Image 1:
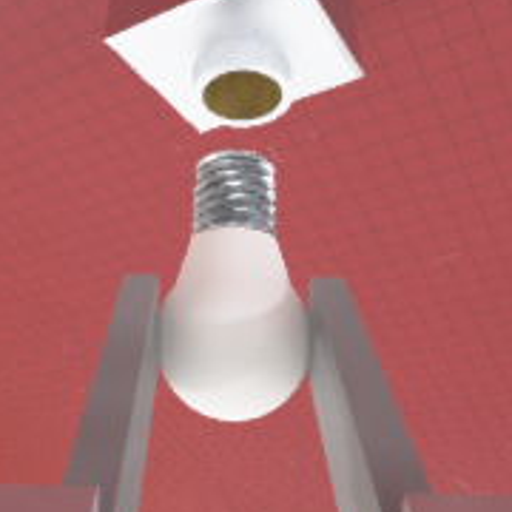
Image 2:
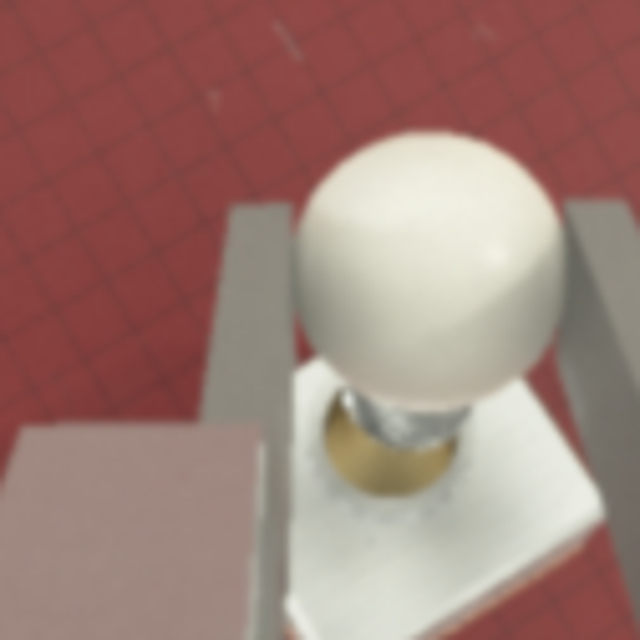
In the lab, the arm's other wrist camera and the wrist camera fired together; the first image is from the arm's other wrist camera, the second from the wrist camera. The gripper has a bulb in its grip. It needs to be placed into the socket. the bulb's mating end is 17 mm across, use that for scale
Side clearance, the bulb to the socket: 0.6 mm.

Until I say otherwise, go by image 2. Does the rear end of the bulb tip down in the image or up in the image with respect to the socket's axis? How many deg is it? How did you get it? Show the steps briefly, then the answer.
Leading end at (409, 387)
30 mm back along its center line: (425, 292)
If it were straight, that would be at (421, 319)
The difference has a component of 27.1 px up in the image
At about 9.06 px/mm, that's 27.1 / 9.06 = 3.0 mm
Its rear end leans asin(3.0 / 30) = 6° that way, so its leading end points down in the image
So: 6° up
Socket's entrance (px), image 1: (242, 96)
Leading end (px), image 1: (234, 167)
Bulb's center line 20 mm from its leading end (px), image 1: (233, 258)
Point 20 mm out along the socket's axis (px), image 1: (243, 172)
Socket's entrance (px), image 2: (391, 430)
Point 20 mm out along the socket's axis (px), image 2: (396, 394)
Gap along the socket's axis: 17.9 mm
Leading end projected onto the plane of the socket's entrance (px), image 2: (403, 420)
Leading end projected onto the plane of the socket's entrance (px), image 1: (234, 100)
